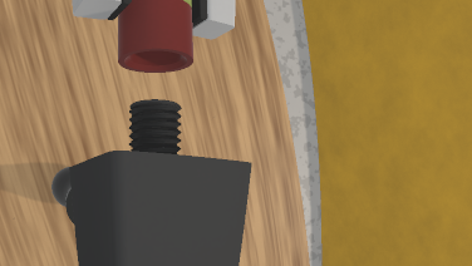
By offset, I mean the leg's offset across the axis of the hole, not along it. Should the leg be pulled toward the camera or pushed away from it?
pushed
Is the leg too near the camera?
Yes
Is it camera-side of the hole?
Yes.
